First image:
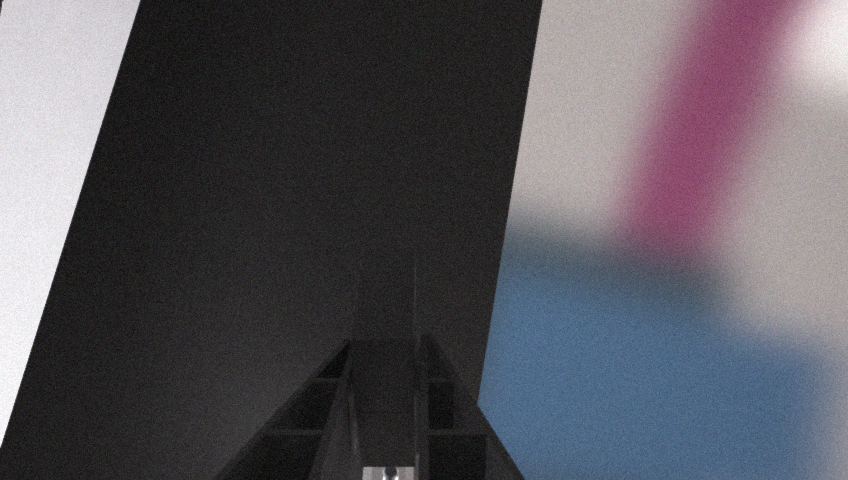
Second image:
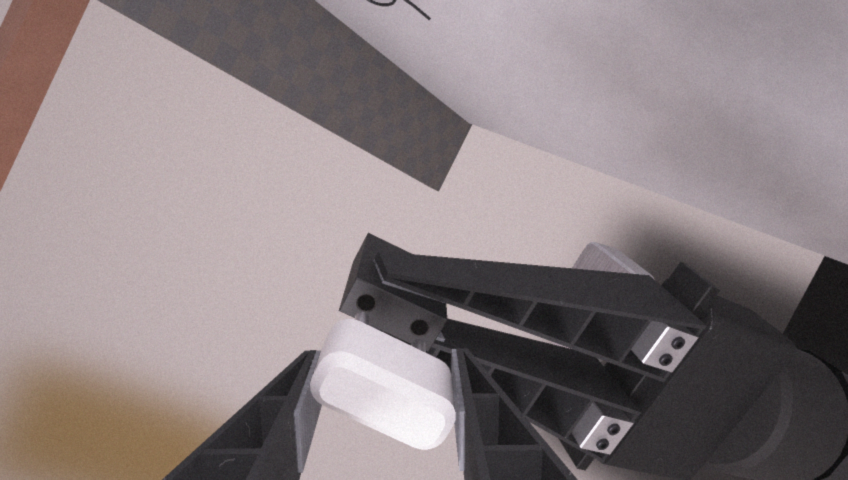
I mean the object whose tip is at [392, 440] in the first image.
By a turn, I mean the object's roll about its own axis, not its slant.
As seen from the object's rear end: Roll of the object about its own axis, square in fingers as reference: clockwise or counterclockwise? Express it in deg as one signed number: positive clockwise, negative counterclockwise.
28
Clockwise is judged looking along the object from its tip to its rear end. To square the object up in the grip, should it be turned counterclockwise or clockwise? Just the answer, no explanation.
clockwise
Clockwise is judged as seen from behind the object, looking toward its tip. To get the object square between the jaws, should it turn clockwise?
no
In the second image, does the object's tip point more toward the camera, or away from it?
away
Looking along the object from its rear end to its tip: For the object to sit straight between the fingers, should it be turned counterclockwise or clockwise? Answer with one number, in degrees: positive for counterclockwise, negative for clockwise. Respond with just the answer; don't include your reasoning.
28
